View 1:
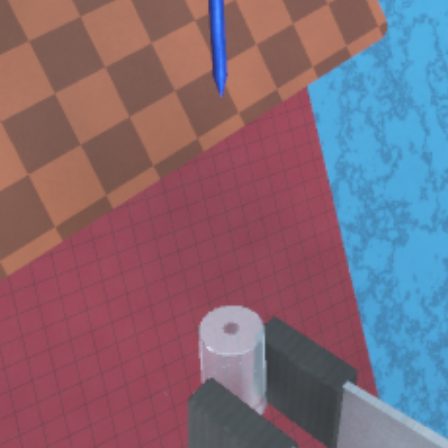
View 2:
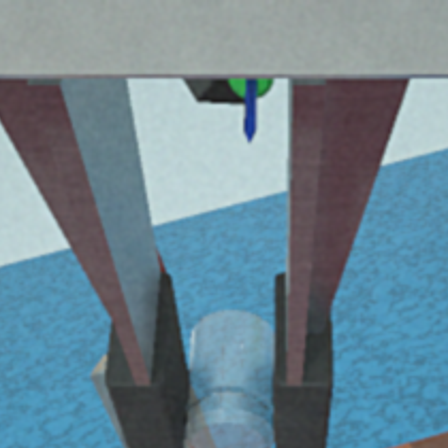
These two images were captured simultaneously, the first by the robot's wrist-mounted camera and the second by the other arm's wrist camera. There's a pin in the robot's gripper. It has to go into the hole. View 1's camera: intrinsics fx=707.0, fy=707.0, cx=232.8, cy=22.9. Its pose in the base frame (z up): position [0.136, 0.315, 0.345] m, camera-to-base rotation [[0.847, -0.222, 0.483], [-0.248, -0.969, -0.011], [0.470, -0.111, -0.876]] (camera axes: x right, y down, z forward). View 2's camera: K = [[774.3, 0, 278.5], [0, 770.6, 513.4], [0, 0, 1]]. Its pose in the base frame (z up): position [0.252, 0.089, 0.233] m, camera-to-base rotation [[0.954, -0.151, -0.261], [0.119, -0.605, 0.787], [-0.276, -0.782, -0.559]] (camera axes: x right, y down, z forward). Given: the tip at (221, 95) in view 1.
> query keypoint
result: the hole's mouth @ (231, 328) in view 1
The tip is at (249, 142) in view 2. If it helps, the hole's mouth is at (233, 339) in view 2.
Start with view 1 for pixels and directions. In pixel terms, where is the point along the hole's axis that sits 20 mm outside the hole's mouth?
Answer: (227, 266)

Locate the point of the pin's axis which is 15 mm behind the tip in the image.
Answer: (217, 35)

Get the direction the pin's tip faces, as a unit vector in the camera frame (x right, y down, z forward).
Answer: [0.05, 0.94, 0.35]

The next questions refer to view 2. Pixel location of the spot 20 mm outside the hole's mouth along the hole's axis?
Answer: (236, 271)

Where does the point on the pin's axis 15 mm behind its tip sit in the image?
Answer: (250, 107)

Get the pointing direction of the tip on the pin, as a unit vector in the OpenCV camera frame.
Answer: [0.00, 0.86, -0.51]

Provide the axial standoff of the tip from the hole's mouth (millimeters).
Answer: 66.7

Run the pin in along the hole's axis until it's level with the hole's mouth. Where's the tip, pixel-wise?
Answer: (242, 340)

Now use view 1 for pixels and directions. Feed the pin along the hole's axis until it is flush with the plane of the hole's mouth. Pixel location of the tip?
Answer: (234, 323)

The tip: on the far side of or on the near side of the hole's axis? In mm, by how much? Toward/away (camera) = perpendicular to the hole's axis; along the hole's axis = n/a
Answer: 1.6 mm to the far side

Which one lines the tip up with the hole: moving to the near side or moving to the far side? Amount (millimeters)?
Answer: 1.6 mm to the near side

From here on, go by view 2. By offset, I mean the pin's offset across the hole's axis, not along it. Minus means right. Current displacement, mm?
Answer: -1.8 mm
